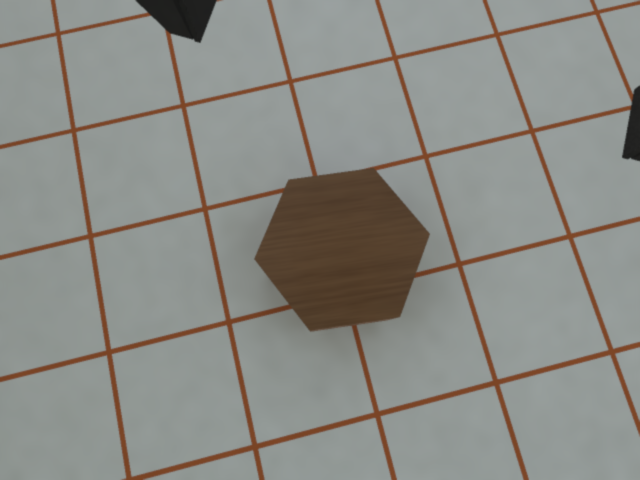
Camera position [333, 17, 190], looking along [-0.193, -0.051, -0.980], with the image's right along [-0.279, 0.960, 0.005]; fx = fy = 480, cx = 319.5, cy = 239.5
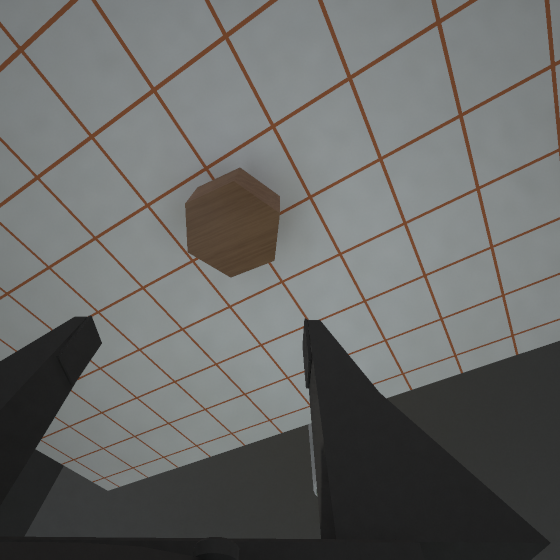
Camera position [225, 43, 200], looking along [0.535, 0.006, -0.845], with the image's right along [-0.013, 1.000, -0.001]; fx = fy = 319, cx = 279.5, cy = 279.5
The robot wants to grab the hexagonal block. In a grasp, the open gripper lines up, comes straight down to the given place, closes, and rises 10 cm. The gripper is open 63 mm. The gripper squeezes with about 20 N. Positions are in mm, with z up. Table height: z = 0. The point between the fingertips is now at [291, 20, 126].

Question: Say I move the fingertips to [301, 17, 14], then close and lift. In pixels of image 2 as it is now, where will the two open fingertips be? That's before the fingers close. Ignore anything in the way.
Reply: [185, 221] and [287, 223]

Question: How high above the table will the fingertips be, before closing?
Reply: 14 mm

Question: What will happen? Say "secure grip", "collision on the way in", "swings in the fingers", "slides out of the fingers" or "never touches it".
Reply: secure grip
